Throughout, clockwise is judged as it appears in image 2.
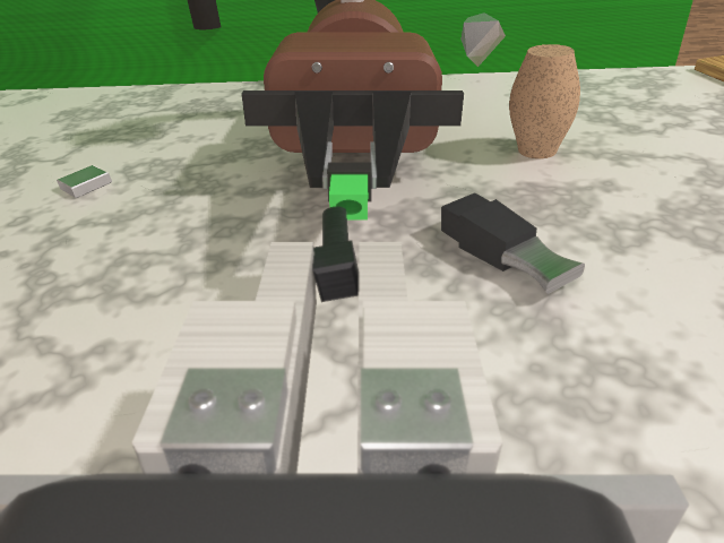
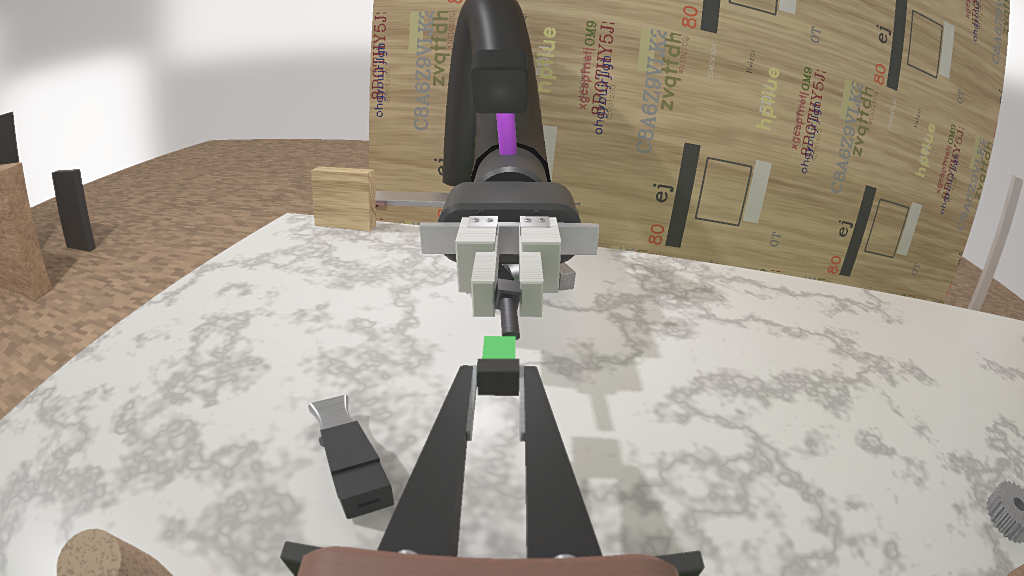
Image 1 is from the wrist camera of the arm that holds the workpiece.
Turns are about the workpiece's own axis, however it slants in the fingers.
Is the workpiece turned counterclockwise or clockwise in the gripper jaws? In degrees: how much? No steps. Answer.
clockwise, 10°

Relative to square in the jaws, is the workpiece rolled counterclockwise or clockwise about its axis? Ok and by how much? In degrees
clockwise, 10°
